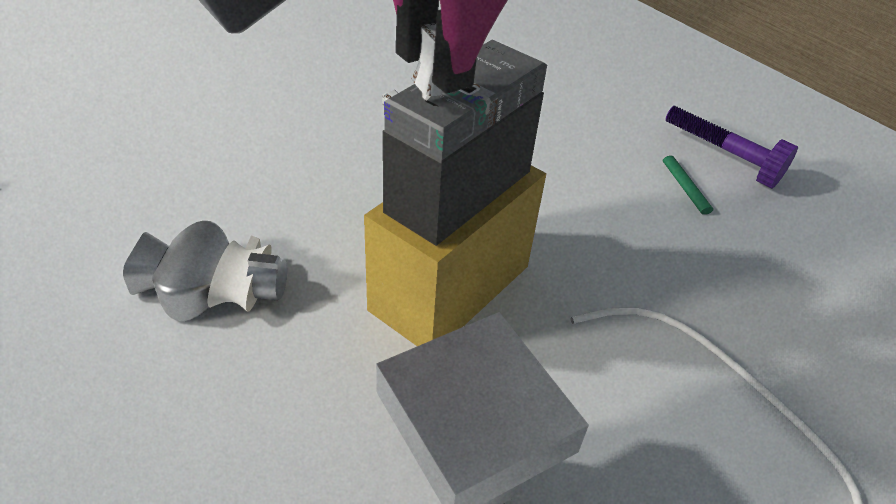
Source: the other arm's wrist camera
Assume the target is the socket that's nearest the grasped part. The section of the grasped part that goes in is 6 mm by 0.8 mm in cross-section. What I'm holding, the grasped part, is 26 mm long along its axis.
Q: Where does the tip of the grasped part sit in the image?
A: (424, 98)

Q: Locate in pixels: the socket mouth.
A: (430, 103)

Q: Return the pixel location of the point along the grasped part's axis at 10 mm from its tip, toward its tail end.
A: (429, 74)

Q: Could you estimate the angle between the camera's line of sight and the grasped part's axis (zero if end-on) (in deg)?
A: 59

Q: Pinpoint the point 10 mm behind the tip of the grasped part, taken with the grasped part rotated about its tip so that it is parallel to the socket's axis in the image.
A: (425, 74)

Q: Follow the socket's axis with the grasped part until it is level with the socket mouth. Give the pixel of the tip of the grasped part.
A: (424, 102)

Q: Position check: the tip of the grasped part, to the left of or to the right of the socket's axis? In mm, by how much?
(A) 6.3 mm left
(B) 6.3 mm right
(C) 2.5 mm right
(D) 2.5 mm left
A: D

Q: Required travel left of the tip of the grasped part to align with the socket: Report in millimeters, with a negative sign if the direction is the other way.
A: -2.5

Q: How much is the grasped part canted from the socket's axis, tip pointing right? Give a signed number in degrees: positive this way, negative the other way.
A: -8

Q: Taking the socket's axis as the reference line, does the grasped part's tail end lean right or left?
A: Right

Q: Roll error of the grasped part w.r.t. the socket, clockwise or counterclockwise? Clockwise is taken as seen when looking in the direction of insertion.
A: Clockwise

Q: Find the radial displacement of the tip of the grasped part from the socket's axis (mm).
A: 2.5
